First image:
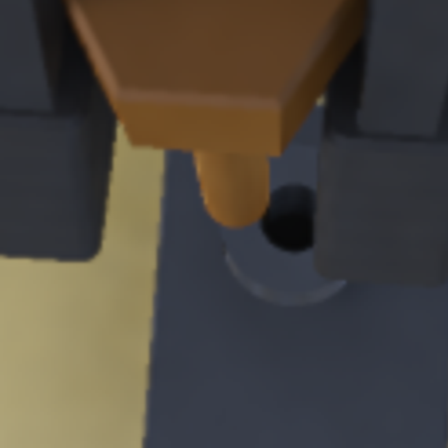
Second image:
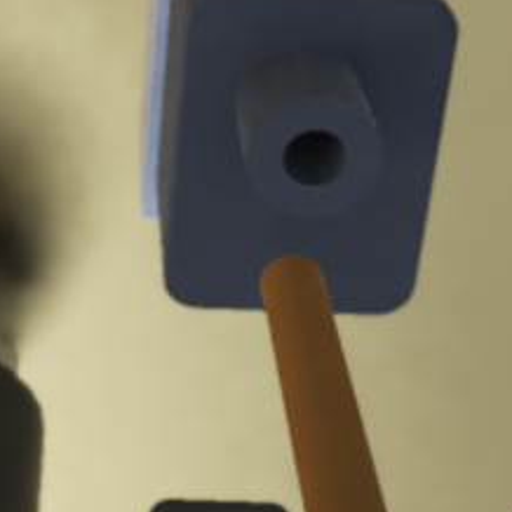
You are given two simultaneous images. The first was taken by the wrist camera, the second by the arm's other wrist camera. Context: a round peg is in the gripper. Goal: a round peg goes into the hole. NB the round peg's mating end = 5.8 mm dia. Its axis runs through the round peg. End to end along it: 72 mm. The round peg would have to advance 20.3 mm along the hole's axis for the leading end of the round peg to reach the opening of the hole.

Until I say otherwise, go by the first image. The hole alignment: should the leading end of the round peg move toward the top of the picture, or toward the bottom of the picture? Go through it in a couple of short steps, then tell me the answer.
Tip at (236, 195), hole at (294, 218)
Gap along the axis ≈ 20.3 mm
Pushed straight in, it lands at (240, 229)
Its miss has a component of 10.8 px toward the bottom of the picture
Scale that way ≈ 10.14 px/mm
Offset = 10.8 / 10.14 = 1.1 mm
Answer: Up
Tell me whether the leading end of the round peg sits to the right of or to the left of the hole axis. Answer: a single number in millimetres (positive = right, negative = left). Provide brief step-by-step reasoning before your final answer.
Tip at (236, 195), hole at (294, 218)
Gap along the axis ≈ 20.3 mm
Pushed straight in, it lands at (240, 229)
Its miss has a component of 53.4 px left
Scale that way ≈ 10.23 px/mm
Offset = 53.4 / 10.23 = 5.2 mm
Answer: -5.2
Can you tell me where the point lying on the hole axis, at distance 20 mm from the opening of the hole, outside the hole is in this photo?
(296, 183)
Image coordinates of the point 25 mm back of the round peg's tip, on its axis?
(229, 140)
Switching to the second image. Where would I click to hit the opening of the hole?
(314, 158)
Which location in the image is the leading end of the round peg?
(291, 281)
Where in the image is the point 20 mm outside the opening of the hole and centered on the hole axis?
(348, 268)
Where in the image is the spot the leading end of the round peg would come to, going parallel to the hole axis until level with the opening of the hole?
(265, 167)
